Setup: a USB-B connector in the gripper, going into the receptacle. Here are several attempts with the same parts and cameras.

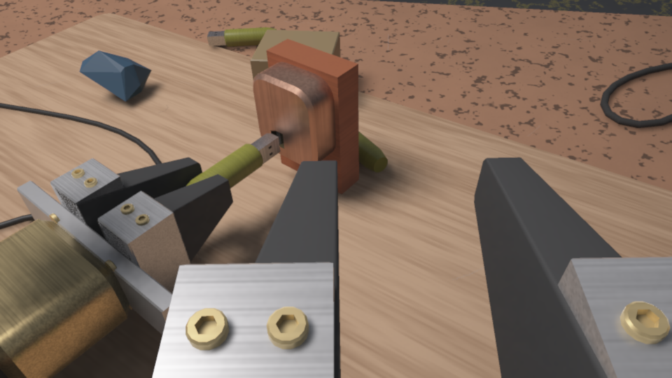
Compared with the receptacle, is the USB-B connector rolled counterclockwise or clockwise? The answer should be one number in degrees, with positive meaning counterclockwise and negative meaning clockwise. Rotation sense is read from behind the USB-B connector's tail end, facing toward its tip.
0
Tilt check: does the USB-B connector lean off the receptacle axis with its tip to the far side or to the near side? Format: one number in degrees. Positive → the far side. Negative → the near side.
0
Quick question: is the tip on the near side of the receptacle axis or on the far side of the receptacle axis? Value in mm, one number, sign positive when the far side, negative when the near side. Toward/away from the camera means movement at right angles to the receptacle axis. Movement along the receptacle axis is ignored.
0
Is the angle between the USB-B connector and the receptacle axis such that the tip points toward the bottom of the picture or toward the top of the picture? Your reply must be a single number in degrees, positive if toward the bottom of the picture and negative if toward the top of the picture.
0
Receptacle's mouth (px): [277, 138]

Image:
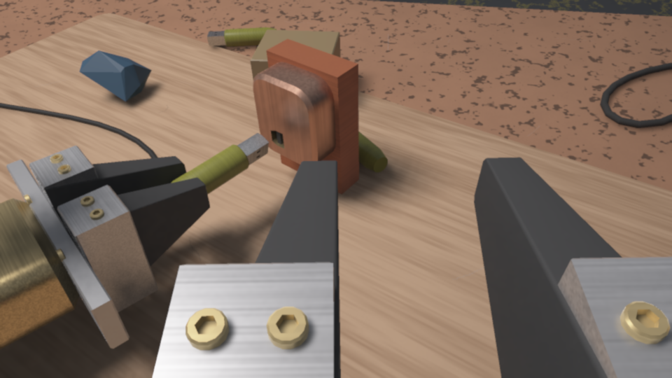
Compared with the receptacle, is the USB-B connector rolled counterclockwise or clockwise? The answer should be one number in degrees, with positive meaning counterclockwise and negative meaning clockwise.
-20
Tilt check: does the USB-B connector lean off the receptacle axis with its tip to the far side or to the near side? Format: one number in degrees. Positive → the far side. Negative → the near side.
-7
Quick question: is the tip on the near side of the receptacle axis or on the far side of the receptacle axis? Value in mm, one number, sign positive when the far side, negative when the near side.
-2
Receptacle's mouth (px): [277, 138]

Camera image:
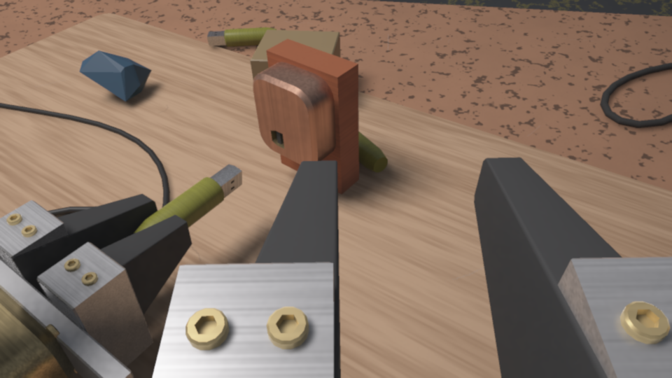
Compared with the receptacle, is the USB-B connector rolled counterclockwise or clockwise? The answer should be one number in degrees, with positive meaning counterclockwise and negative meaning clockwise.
-10
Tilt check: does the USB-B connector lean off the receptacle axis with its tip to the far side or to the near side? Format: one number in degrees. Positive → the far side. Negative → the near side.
3
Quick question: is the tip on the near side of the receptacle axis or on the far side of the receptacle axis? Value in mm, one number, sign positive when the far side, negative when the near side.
-2
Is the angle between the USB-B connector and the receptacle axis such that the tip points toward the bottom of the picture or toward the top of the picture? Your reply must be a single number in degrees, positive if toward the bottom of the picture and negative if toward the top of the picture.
-1
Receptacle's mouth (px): [277, 138]
